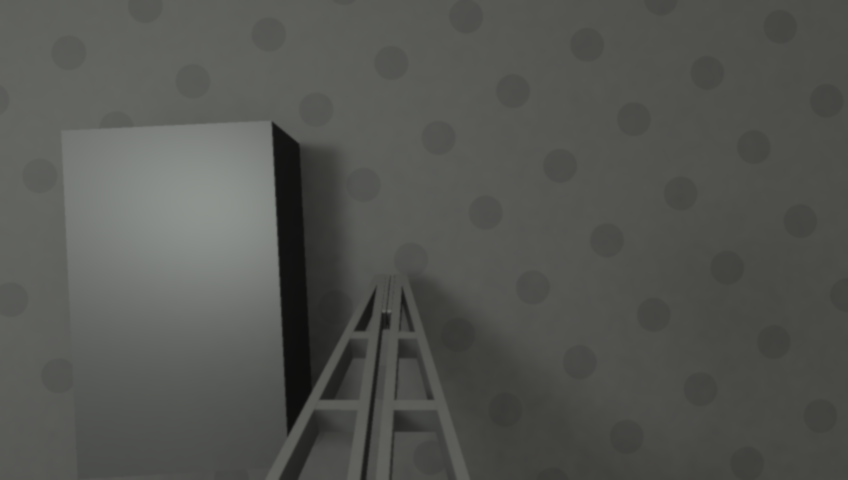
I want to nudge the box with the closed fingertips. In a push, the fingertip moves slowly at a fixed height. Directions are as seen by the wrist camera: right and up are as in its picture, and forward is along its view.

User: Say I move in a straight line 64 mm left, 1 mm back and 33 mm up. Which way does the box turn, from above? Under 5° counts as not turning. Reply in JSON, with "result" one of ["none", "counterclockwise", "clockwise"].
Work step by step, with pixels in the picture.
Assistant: The push goes from (391, 283) to (211, 192).
In the picture, it goes mostly left.
The center of mass is at (200, 293). Projected to the push's height, it's at (205, 291).
The push's line passes above the center of mass.
Pushing left, above the center of mass, turns it counterclockwise.
Answer: {"result": "counterclockwise"}

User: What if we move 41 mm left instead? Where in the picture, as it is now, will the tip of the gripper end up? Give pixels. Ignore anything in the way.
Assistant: (277, 283)

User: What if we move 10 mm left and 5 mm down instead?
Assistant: (364, 295)

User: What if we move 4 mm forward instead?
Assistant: (391, 281)
